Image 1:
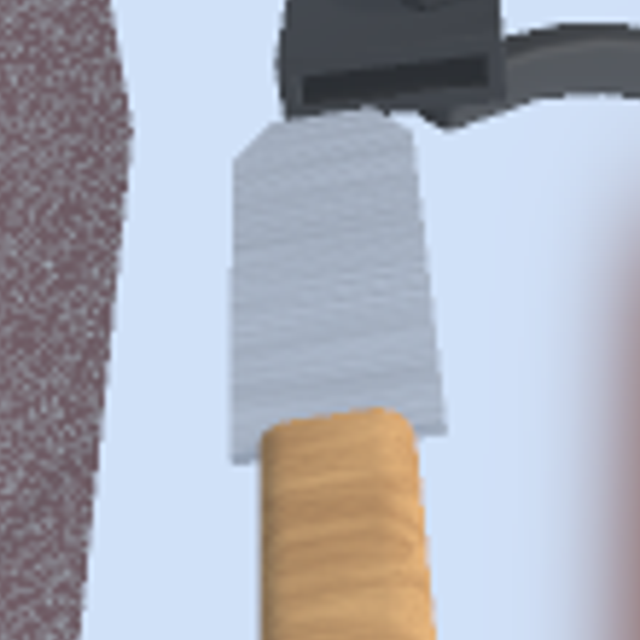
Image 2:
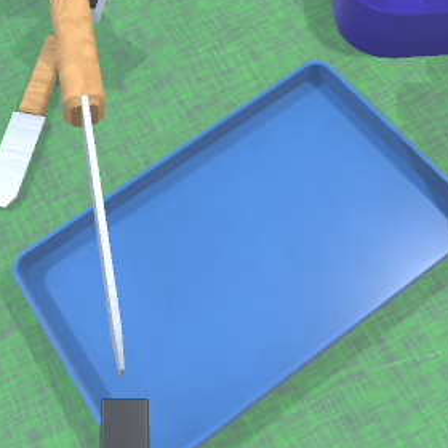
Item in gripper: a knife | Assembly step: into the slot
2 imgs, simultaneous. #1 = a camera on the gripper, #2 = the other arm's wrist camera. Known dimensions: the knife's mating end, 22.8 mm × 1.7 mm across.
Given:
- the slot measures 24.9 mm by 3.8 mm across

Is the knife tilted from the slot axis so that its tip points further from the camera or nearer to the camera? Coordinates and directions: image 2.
further
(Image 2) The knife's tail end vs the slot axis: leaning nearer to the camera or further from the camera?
nearer
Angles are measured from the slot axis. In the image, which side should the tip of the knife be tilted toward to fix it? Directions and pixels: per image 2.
Left
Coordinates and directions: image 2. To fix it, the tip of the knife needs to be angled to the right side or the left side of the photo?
It needs to be angled to the left side.
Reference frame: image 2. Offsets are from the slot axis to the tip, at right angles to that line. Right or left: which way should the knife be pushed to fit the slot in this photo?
It should be pushed to the right.
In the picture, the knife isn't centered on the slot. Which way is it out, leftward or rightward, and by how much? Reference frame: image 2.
Leftward, 0.6 mm
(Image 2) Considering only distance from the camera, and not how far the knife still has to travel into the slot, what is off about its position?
It is too far from the camera
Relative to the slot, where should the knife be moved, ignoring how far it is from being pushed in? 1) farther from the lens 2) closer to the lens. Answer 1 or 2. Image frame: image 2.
2
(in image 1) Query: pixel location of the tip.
(321, 118)
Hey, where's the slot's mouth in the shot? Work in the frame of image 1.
(392, 81)
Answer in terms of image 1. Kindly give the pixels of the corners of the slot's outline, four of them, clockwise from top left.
(296, 78), (485, 55), (487, 84), (301, 106)
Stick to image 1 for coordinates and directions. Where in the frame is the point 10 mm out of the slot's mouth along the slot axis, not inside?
(391, 109)
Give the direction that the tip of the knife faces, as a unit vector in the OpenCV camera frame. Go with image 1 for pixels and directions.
[-0.06, -0.76, 0.64]
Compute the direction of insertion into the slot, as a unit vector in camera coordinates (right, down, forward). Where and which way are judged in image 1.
[0.00, -0.66, 0.75]
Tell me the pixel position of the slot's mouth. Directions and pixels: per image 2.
(124, 408)
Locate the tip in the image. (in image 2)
(121, 373)
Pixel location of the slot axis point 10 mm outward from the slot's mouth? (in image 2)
(124, 357)
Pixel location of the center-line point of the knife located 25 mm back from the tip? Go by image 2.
(106, 263)
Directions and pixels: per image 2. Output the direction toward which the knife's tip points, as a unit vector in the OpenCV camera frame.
[0.15, 0.87, -0.47]
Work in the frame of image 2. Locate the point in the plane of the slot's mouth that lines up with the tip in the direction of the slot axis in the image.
(121, 414)
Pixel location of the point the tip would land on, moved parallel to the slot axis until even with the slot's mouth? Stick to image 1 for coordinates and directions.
(324, 94)
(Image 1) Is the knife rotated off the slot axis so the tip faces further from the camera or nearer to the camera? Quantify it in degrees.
8° nearer
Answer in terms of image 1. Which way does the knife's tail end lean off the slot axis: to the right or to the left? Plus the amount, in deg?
4° right
